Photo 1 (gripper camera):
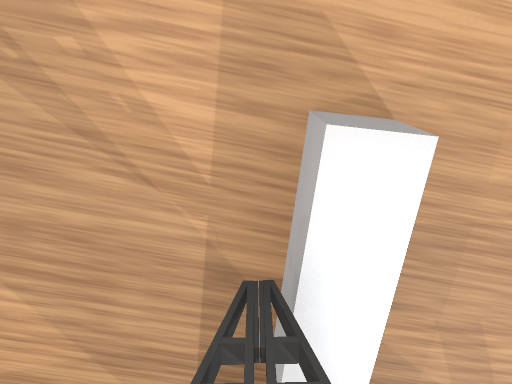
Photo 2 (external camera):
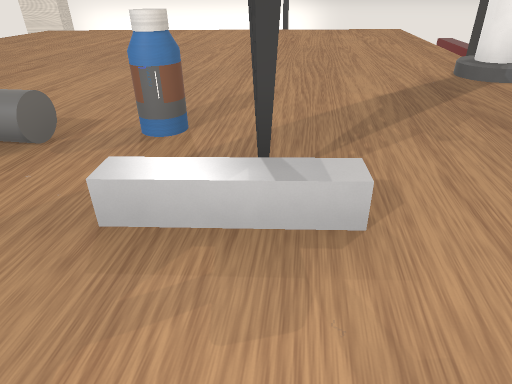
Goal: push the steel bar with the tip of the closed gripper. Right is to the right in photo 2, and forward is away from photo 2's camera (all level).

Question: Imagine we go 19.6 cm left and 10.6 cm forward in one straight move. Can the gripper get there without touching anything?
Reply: No.
